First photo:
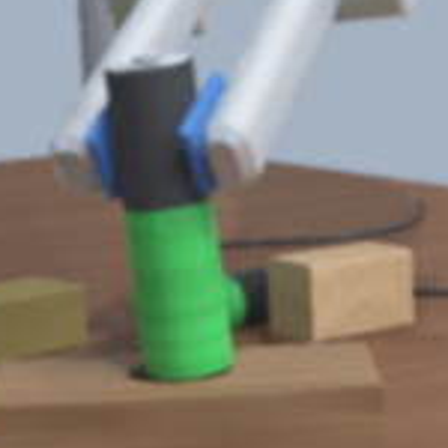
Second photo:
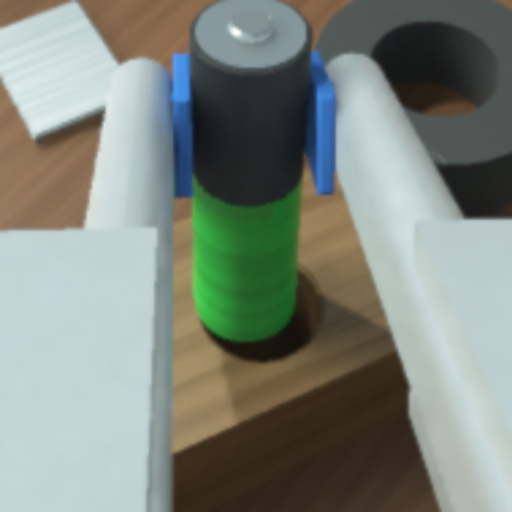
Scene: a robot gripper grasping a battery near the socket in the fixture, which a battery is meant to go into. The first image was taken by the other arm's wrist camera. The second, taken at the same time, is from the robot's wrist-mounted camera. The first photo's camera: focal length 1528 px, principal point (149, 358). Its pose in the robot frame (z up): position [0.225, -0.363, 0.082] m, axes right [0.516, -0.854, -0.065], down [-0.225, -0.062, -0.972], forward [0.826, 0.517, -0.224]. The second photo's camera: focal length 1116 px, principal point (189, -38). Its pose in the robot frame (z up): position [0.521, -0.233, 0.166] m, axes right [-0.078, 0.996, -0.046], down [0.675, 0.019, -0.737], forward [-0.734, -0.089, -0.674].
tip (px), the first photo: (189, 366)
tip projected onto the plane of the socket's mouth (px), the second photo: (244, 302)
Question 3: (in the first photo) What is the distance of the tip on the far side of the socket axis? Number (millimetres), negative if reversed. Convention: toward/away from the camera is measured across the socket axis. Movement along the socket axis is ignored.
-1.4
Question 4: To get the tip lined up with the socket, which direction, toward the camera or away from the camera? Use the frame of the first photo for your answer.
away
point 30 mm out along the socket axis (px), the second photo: (260, 177)
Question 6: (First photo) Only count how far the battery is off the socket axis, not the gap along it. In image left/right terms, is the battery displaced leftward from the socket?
No
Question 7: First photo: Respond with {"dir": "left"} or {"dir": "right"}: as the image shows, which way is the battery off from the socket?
{"dir": "right"}
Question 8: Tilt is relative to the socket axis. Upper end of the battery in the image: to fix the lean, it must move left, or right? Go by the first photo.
right
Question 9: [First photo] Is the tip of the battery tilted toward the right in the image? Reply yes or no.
yes
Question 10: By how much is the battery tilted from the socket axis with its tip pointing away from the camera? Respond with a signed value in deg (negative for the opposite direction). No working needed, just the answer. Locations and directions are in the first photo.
4
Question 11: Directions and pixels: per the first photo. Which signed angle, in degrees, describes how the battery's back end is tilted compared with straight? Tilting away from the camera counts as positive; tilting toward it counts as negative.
-4°
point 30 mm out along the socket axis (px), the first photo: (166, 189)
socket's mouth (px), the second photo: (261, 305)
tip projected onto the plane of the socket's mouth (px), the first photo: (190, 371)
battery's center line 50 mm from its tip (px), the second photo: (250, 30)
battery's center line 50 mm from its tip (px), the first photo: (147, 62)
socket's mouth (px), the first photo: (178, 370)
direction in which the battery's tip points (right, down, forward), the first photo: [0.14, 0.95, 0.30]
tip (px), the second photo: (244, 299)
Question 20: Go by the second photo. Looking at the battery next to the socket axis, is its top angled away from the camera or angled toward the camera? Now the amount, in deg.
away, 6 deg
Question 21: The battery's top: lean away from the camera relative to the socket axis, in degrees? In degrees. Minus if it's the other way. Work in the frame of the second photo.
6
